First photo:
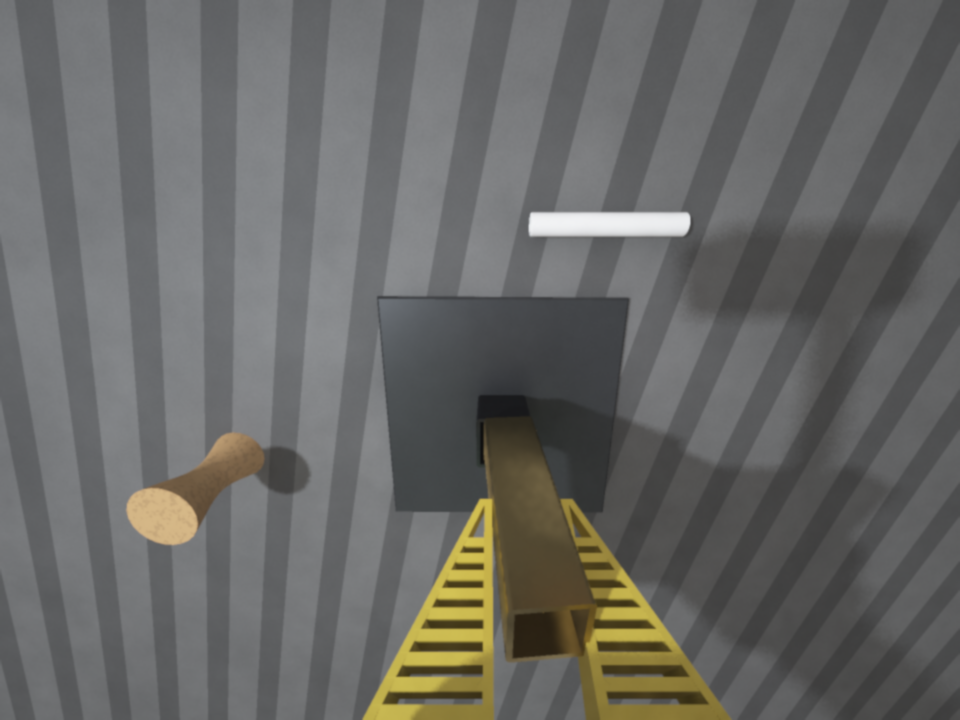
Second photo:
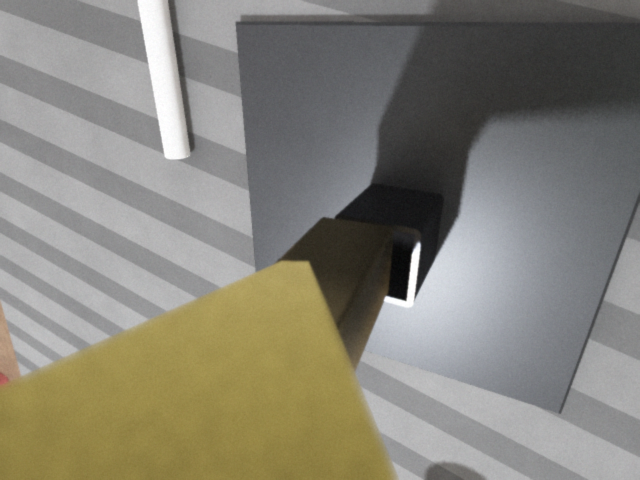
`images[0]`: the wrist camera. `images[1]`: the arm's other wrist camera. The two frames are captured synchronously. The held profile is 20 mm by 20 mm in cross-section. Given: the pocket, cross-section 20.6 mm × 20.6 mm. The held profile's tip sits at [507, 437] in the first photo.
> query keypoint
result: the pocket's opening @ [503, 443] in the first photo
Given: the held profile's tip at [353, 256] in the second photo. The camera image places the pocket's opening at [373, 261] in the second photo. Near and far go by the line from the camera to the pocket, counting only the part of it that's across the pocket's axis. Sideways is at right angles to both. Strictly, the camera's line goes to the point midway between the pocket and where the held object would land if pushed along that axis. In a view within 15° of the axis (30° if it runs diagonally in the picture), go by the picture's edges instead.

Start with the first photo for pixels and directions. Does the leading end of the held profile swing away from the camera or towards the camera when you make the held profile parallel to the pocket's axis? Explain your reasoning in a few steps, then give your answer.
If it were straight, the held profile would be seen about 29° from end-on
It's seen about 36° from end-on
Its rear end leans 36 - 29 = 7° away from the camera, so its leading end points towards the camera
Answer: Away
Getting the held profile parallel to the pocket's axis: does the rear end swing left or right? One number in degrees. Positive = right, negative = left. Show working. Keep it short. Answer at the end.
Leading end at [507, 437]
50 mm back along its center line: [529, 537]
If it were straight, that would be at [516, 522]
The difference has a component of 11.3 px right
At about 3.42 px/mm, that's 11.3 / 3.42 = 3.3 mm
Its rear end leans asin(3.3 / 50) = 4° that way, so its leading end points left
Answer: -4
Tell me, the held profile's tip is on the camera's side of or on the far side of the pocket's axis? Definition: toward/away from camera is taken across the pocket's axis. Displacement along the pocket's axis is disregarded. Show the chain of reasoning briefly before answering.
The first photo: leading end at [507, 437], pocket at [503, 443]
The second photo: leading end at [353, 256], pocket at [373, 261]
Let g be the gap along the axis, d the offset away from the first photo's camera, and s the offset to the right in the first photo
s ≈ 2.1 mm
In the first photo it looks -2.5 mm out along the axis: 0.5 g + 0.87 d - 0.01 s = -2.5
In the second photo it looks 2.2 mm out along the axis: 0.57 g - 0.46 d - 0.68 s = 2.2
Solving: g = 2.8 mm, d = -4.4 mm
Answer: Camera's side
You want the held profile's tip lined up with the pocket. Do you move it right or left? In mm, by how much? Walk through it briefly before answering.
Leading end at [507, 437], pocket at [503, 443]
Gap along the axis ≈ 2.7 mm
Pushed straight in, it lands at [507, 434]
Its miss has a component of 4.8 px right
Scale that way ≈ 2.32 px/mm
Offset = 4.8 / 2.32 = 2.1 mm
Answer: 2.1 mm left
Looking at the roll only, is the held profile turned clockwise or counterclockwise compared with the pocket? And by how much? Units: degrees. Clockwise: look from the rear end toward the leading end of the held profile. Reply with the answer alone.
0 deg
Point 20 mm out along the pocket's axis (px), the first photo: [505, 470]
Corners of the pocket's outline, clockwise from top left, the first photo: [479, 422], [528, 422], [526, 464], [479, 464]
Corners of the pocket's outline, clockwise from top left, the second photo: [339, 219], [415, 234], [407, 302], [338, 283]
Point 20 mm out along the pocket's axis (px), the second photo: [344, 299]
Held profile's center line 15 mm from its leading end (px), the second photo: [337, 281]
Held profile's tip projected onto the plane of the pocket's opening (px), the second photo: [357, 252]
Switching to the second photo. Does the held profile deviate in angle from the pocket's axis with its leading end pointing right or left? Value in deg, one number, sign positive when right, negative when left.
-4
